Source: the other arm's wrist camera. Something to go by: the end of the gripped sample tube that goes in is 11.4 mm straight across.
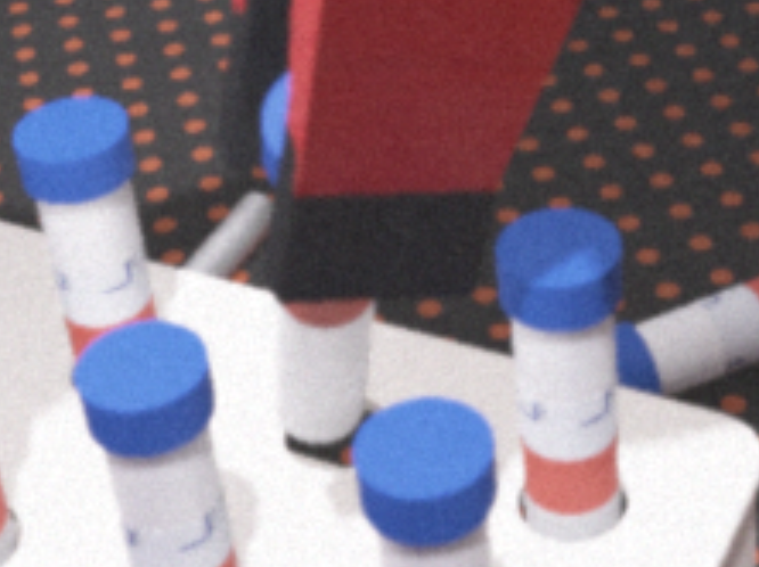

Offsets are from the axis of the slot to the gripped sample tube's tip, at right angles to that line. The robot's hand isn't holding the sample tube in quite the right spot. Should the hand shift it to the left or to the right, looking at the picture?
It should shift it to the right.

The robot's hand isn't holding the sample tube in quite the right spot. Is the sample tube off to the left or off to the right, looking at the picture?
It's off to the left.

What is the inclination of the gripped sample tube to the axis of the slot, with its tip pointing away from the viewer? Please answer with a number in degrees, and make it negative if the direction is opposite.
25

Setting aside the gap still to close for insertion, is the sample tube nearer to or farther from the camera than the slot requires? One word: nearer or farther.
farther

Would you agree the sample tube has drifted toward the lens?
No

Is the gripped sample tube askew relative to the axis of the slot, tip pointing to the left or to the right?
Left

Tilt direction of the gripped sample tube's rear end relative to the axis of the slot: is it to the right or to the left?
Right
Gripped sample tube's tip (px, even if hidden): (319, 402)
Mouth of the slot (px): (336, 431)
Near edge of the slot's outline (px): (342, 469)
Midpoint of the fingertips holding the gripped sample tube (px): (340, 215)
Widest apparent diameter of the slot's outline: 110 px
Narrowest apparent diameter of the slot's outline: 75 px
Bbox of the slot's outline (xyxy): [282, 393, 390, 470]
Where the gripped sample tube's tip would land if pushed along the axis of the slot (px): (321, 416)
